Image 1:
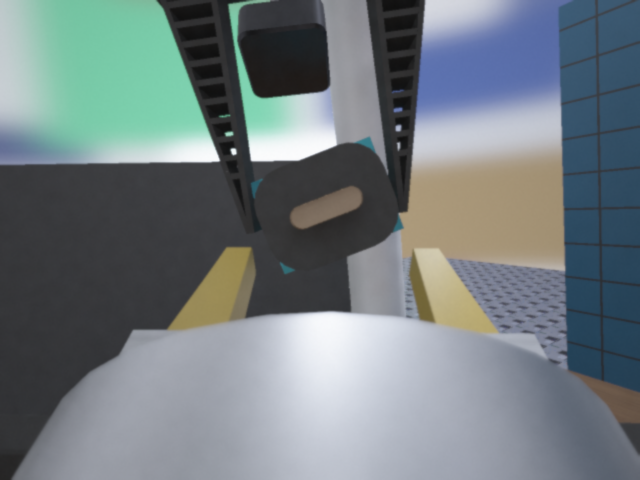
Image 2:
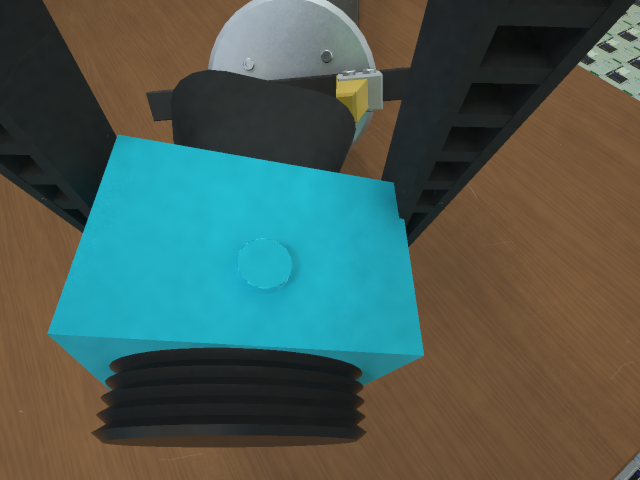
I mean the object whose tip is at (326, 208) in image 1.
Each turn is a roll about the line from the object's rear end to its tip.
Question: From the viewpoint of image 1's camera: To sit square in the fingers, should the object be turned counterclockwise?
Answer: no
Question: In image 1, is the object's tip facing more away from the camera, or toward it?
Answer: toward
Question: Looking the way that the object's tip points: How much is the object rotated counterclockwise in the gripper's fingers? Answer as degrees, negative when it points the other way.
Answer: -13
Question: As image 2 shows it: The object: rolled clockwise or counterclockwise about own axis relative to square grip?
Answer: clockwise
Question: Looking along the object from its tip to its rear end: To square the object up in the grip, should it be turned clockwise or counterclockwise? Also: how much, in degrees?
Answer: clockwise, 13 degrees
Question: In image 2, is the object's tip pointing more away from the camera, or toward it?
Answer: away
